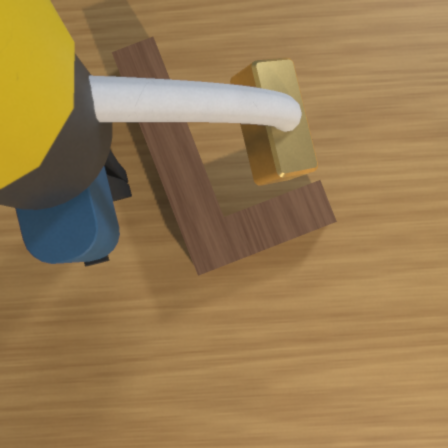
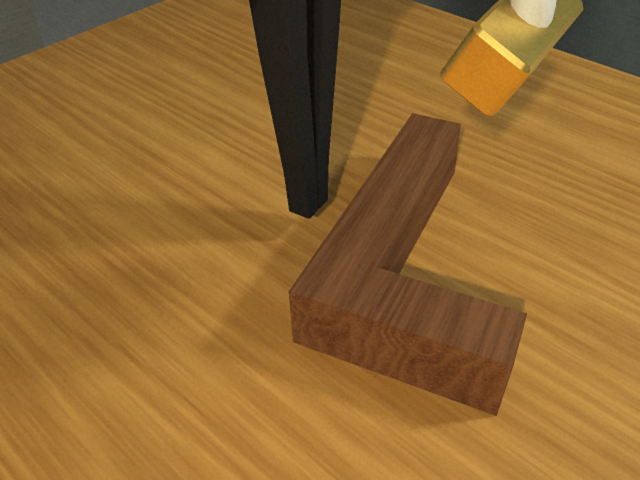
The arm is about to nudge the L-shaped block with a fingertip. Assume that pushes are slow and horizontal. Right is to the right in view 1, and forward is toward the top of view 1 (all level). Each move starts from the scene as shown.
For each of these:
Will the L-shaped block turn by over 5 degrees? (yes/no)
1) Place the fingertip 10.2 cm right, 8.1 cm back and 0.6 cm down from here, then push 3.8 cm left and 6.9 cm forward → no
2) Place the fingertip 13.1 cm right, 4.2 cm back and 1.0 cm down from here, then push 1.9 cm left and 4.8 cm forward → yes
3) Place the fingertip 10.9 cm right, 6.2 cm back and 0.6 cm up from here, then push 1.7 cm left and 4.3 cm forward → yes
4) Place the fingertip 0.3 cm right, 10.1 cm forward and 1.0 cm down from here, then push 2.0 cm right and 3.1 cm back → no
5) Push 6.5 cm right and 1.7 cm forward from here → yes
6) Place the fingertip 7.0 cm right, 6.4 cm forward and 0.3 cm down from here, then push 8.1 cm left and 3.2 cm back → yes
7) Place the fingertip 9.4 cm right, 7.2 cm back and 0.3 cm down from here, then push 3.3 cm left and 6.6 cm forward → no
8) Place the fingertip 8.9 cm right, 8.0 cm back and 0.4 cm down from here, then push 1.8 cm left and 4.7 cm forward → no
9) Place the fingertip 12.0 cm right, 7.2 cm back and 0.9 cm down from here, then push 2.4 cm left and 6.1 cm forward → yes
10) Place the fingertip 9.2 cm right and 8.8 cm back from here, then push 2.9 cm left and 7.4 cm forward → no
